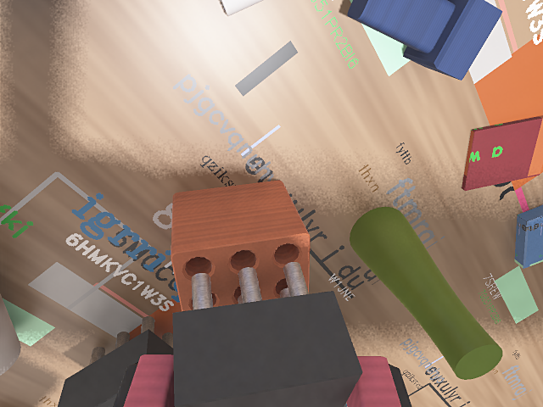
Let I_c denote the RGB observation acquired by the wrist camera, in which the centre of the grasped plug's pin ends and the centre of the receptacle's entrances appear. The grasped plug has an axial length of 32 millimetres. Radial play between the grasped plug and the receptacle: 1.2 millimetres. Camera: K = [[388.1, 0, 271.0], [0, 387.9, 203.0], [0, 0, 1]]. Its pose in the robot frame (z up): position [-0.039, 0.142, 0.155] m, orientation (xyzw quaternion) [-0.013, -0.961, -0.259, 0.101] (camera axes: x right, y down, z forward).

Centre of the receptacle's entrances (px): [245, 279]
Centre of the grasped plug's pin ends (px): [246, 285]
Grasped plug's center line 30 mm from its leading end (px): [267, 401]
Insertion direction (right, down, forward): [-0.20, -0.49, 0.85]
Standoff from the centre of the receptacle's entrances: 2.3 mm
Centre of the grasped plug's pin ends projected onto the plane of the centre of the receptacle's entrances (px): [245, 280]
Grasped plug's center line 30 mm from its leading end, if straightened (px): [267, 383]

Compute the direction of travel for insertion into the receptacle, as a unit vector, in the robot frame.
[0.00, 0.00, -1.00]

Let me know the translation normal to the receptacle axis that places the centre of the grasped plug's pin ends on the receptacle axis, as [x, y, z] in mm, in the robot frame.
[0.1, -0.3, 0.0]

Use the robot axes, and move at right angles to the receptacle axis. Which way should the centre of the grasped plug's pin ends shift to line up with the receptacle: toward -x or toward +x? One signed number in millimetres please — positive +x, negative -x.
0.1

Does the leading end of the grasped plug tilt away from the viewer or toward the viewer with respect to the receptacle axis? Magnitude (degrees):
Toward, 14 degrees

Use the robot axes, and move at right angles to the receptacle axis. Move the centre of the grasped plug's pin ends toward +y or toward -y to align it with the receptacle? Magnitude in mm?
-y, 0.3 mm

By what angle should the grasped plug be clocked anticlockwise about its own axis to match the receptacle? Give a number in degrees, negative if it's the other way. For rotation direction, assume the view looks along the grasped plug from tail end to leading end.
3

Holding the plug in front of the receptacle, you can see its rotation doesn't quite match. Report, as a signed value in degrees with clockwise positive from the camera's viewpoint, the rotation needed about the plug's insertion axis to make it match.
-3 degrees
